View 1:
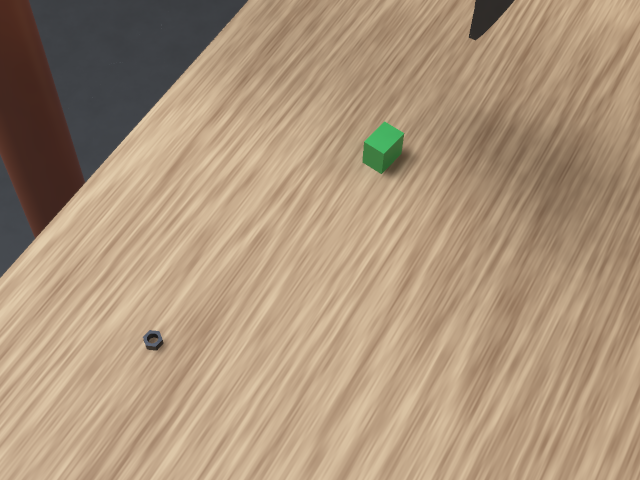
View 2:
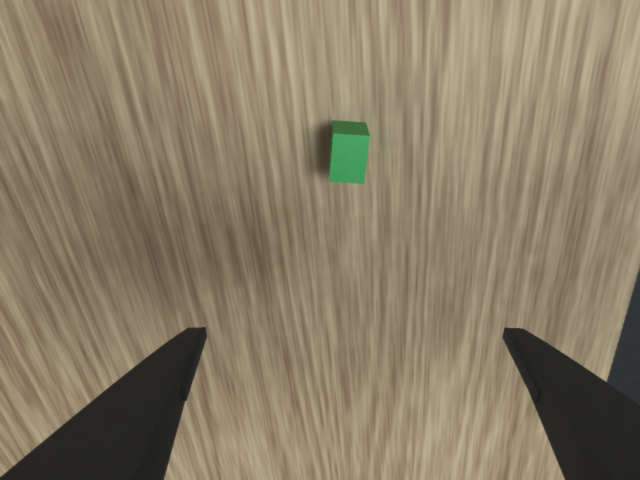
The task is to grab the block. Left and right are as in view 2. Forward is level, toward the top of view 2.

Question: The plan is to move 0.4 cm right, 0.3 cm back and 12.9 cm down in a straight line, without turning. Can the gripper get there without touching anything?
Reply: Yes
